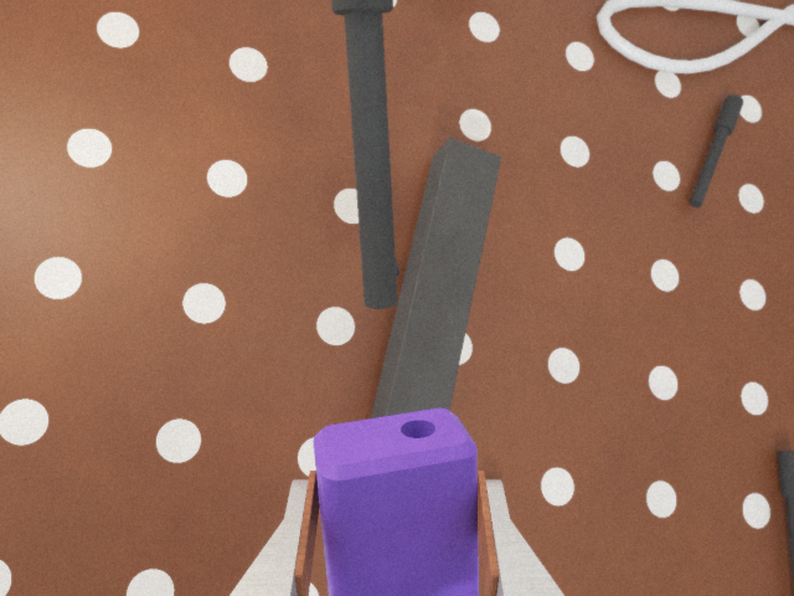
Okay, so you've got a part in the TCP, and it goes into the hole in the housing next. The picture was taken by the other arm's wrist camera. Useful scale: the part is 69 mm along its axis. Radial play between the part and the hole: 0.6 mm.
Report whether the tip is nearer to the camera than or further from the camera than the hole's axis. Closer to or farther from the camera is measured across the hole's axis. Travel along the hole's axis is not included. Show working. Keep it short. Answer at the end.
Tip at (381, 303), hole at (418, 428)
Gap along the axis ≈ 29.5 mm
Pushed straight in, it lands at (390, 447)
Its miss has a component of 17.2 px nearer to the camera
Scale that way ≈ 2.65 px/mm
Offset = 17.2 / 2.65 = 6.5 mm
So: nearer
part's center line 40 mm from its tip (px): (366, 67)
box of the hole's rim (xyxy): [400, 420, 435, 438]
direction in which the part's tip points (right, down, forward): [0.05, 0.94, 0.33]
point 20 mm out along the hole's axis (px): (413, 336)
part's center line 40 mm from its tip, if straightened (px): (366, 67)
